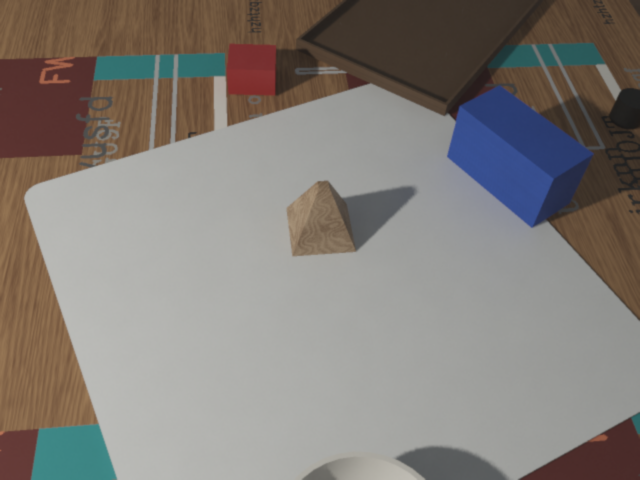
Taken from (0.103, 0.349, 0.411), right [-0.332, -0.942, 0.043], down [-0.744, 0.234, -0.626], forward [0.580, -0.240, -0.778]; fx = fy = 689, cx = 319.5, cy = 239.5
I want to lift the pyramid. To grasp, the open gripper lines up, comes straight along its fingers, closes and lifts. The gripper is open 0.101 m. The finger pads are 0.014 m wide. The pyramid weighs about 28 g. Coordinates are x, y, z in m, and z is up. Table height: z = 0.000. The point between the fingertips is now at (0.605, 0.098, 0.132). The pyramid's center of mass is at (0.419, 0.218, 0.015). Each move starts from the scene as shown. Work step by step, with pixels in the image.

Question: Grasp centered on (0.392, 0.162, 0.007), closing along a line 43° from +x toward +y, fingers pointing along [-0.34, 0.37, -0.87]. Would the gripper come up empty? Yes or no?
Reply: Open fingertips: (343, 207) and (464, 258)
Their height above the table: 0.007 m
Way in: a finger hits the pyramid at (341, 201).
Answer: Yes

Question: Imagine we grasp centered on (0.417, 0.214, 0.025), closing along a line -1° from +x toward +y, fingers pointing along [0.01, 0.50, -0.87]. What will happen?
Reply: Open fingertips: (307, 163) and (352, 260)
Their height above the table: 0.025 m
Way in: clear.
The fingers overlap it by 0.018 m from their tips.
Width at the pads: 0.031 m
Once gripped, the pads press on it about 25° from head-on.
Weight: about 28 g
Center of mass: (321, 217)
The pads can hold that.
Answer: It's held firmly, and lifts cleanly.
